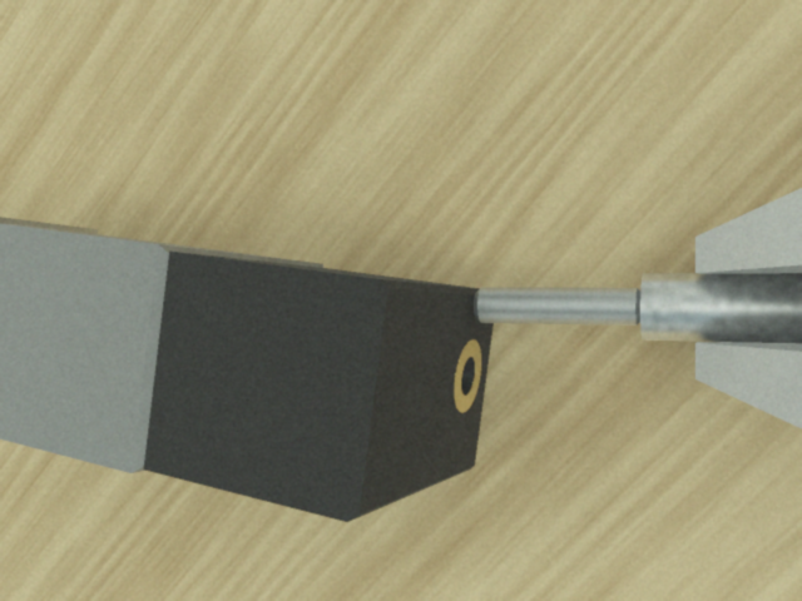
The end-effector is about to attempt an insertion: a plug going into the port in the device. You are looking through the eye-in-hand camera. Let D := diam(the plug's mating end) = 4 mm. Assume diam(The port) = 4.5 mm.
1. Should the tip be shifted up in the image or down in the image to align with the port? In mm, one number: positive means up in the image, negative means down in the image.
-8
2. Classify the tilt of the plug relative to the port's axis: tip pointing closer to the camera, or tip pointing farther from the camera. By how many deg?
closer, 5°
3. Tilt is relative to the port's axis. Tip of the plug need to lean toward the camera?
No
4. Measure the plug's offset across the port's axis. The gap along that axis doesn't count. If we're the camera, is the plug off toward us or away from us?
toward us
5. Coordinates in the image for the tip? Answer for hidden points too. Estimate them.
(476, 304)
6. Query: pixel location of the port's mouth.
(468, 376)
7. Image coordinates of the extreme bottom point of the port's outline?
(464, 395)
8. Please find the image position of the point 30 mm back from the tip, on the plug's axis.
(764, 307)
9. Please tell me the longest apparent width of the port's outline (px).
40 px
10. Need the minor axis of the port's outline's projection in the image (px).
13 px
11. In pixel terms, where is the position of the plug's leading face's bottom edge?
(476, 317)
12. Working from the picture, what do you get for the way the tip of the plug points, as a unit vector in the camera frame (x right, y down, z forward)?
[-0.95, -0.01, 0.31]
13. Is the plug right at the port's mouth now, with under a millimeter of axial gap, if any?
yes
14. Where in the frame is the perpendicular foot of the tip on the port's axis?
(471, 376)
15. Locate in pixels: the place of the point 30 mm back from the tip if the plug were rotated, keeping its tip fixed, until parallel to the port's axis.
(762, 344)
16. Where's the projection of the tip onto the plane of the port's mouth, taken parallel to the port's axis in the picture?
(473, 304)
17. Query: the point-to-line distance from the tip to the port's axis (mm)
8 mm
